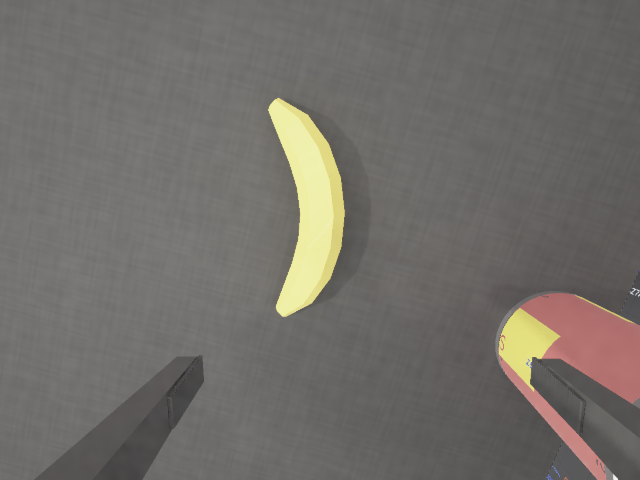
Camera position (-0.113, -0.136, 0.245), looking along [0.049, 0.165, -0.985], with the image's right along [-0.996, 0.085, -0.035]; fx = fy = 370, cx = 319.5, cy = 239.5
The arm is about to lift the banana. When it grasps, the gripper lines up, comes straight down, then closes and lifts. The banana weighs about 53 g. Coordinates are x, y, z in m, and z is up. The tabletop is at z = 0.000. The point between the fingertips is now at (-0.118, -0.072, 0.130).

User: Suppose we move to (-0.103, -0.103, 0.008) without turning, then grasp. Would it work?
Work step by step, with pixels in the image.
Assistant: Open fingertips: (238, 229) and (407, 228)
Their height above the table: 0.008 m
Way in: clear.
The fingers overlap it by 0.016 m from their tips.
Width at the pads: 0.028 m
Once gripped, the pads press on it about 5° from head-on.
Weight: about 53 g
Center of mass: (311, 213), 0.012 m horizontally from the middle of where it's gripped
The pads can hold that.
Answer: Yes
